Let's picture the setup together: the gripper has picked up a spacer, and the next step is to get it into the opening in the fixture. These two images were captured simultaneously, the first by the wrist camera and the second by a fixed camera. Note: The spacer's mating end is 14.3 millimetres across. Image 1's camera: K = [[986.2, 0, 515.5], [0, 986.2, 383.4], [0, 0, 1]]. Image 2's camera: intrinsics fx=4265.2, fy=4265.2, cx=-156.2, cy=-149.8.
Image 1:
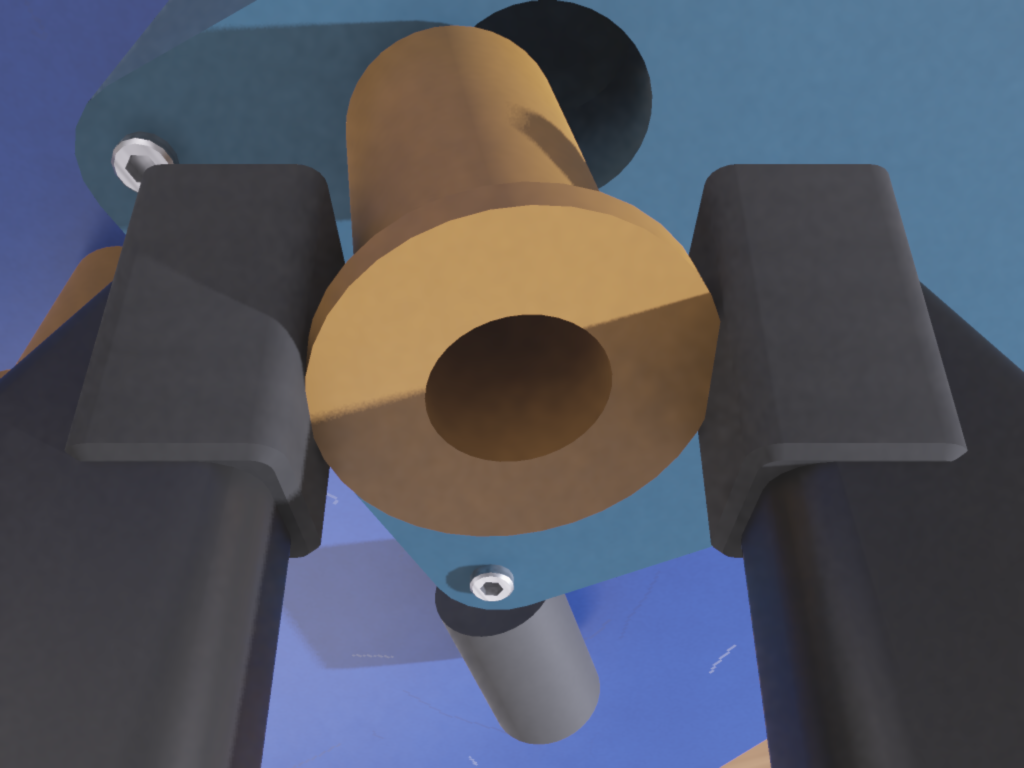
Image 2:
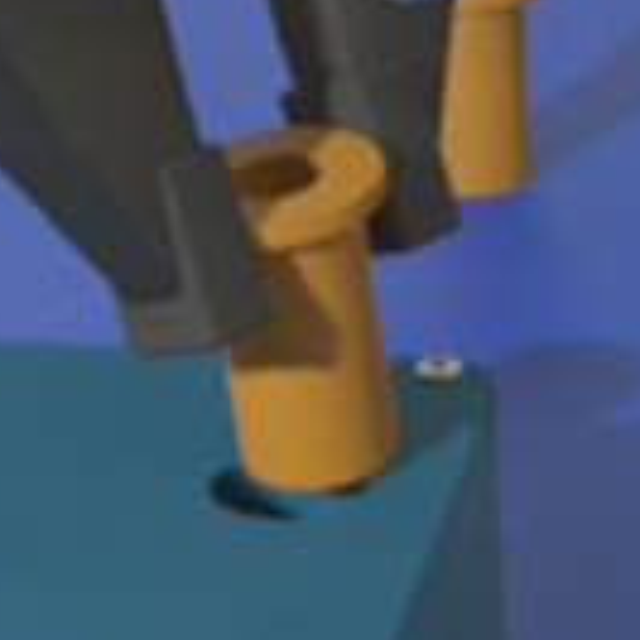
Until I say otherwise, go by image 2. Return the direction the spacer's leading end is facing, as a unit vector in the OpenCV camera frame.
[0.18, 0.91, 0.36]

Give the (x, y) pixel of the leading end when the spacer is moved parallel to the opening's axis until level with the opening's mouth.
[320, 460]

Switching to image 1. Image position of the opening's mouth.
[544, 108]

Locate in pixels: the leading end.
[453, 131]

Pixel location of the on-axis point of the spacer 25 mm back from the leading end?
[510, 354]

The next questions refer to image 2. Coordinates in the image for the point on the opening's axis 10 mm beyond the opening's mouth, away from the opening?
[281, 382]

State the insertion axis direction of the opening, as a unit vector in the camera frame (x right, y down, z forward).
[0.08, 0.96, 0.25]

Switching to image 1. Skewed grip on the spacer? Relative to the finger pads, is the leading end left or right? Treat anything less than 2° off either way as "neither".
left

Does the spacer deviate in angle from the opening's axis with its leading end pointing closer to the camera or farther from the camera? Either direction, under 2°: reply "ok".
ok

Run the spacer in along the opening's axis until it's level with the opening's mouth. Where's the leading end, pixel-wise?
[454, 123]

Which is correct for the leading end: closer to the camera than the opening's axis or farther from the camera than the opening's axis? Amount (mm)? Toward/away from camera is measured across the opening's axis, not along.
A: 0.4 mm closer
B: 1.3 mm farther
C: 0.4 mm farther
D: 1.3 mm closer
B

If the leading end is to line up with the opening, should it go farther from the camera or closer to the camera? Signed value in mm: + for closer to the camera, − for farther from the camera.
1.3

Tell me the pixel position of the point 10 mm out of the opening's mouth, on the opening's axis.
[548, 179]

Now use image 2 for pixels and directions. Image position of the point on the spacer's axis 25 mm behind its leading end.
[279, 205]

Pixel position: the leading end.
[320, 447]

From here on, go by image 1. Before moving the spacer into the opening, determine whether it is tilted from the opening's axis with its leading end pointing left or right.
left

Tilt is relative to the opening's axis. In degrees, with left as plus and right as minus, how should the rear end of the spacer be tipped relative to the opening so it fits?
+9°

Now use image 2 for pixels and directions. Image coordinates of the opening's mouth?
[287, 486]

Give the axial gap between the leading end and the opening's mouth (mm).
1.3 mm

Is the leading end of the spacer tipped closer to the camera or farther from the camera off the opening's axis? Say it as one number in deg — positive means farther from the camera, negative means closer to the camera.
7

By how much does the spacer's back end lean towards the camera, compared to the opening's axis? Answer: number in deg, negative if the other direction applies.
7
